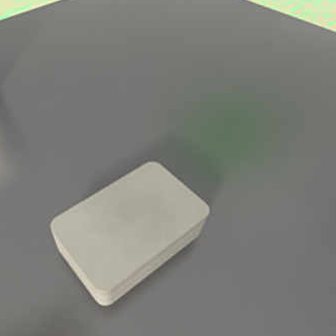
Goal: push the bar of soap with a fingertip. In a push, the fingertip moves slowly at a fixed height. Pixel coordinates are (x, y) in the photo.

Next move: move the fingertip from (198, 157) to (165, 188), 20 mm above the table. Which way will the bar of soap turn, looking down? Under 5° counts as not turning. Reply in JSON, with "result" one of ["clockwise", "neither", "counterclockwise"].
{"result": "neither"}
